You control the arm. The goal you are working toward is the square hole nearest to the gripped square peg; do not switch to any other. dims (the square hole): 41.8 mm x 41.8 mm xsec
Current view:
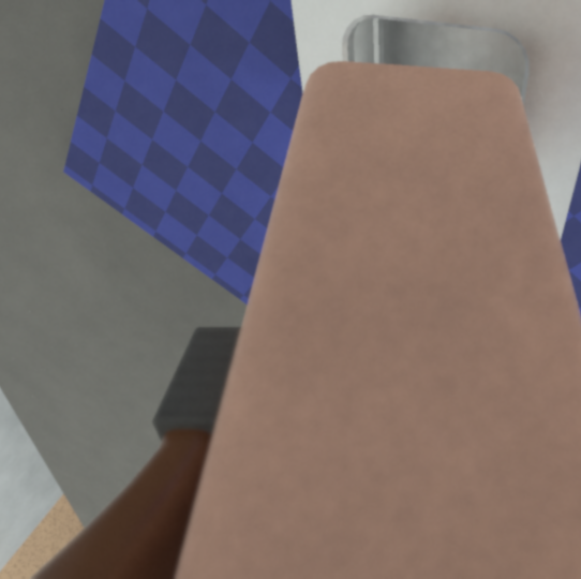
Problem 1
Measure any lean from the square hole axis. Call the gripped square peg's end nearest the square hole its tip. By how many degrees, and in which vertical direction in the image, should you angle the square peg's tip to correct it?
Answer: 5° down

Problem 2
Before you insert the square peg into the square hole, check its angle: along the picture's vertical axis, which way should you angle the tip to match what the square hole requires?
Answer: Down

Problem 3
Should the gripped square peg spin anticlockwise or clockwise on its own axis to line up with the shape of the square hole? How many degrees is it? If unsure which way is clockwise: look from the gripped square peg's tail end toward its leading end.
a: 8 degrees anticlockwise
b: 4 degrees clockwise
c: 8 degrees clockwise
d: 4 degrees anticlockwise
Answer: d

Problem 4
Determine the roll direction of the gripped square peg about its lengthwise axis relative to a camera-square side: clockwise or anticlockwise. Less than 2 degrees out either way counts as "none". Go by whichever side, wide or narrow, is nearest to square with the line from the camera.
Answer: clockwise

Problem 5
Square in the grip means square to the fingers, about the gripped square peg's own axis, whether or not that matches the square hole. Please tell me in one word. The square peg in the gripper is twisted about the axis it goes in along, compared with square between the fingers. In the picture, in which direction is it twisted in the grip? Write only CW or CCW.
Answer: CW

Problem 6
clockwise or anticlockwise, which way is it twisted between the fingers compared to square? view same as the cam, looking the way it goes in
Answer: clockwise

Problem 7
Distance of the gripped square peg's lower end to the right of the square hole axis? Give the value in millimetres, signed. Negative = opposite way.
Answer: 2.1

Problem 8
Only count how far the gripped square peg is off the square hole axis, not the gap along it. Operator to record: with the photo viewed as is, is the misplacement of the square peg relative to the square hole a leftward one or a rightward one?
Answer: Rightward

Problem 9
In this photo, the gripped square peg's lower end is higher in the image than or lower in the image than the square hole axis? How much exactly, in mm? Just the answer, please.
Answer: 1.1 mm higher

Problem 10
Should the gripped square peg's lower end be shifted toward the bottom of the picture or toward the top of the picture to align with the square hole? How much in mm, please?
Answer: 1.1 mm down

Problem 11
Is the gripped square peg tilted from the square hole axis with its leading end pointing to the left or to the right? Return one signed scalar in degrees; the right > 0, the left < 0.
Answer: -17

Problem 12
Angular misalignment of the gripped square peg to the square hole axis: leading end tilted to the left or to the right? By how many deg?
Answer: 17 degrees left

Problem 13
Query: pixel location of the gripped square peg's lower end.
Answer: [408, 162]

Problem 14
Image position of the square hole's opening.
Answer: [429, 117]

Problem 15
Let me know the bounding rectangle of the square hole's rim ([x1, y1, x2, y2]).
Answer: [343, 15, 530, 205]

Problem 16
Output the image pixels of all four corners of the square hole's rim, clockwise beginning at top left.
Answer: [343, 15], [530, 37], [503, 205], [354, 178]

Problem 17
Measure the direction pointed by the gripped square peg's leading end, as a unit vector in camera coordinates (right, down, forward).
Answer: [0.00, -0.75, 0.66]

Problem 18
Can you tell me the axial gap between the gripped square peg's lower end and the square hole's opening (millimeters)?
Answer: 23.5

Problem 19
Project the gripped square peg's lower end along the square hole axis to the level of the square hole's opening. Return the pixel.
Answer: [437, 114]

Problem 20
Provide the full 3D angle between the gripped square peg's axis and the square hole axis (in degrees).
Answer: 18
